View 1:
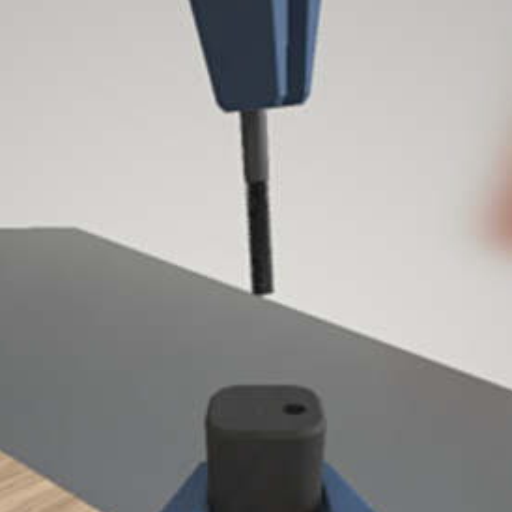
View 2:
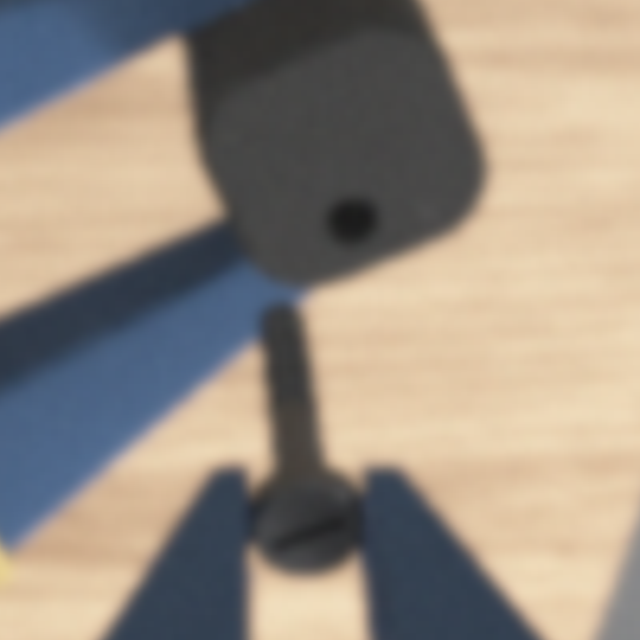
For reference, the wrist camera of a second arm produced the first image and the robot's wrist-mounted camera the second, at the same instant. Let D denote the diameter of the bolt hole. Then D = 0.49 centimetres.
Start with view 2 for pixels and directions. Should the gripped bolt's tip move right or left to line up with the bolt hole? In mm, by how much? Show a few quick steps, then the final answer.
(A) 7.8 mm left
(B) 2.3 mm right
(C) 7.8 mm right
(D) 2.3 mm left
Tip at (282, 323), bolt hole at (352, 221)
Gap along the axis ≈ 24.3 mm
Pushed straight in, it lands at (257, 194)
Its miss has a component of 86.0 px left
Scale that way ≈ 11.0 px/mm
Offset = 86.0 / 11.0 = 7.8 mm
Final answer: C
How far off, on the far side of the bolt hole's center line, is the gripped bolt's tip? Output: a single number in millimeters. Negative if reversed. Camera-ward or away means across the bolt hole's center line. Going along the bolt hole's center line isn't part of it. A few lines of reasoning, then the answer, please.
View 2: tip at (282, 323), bolt hole at (352, 221)
View 1: tip at (262, 292), bolt hole at (294, 409)
Let g be the gap along the axis, d the offset away from view 2's camera, and s the offset to the right in view 2
s ≈ -7.8 mm
In view 2 it looks 6.1 mm out along the axis: 0.45 g + 0.89 d + 0.05 s = 6.1
In view 1 it looks 19.0 mm out along the axis: 0.91 g - 0.05 d + 0.42 s = 19.0
Solving: g = 24.2 mm, d = -4.9 mm
Final answer: -4.9
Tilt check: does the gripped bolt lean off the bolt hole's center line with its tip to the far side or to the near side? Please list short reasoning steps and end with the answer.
Tip at (282, 323)
30 mm back along its center line: (307, 524)
If it were straight, that would be at (324, 542)
The difference has a component of 21.4 px to the near side
At about 12.37 px/mm, that's 21.4 / 12.37 = 1.7 mm
Its tail end leans asin(1.7 / 30) = 3° that way, so its tip points to the far side
Final answer: Far side
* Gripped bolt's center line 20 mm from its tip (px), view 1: (255, 155)
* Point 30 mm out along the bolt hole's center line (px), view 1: (300, 249)
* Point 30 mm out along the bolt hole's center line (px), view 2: (400, 388)
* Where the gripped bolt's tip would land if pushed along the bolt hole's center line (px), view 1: (261, 424)
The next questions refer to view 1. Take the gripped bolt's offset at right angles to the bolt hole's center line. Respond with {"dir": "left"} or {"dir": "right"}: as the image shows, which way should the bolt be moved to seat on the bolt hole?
{"dir": "right"}
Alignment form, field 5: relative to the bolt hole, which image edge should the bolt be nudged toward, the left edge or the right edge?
Right edge
